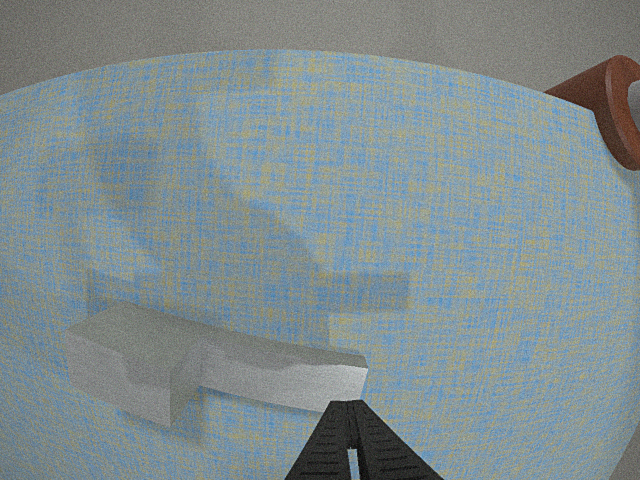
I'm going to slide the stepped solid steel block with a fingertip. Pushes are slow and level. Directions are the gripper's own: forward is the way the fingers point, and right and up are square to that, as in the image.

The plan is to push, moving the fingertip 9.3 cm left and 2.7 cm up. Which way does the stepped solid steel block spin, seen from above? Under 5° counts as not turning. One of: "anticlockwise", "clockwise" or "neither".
anticlockwise
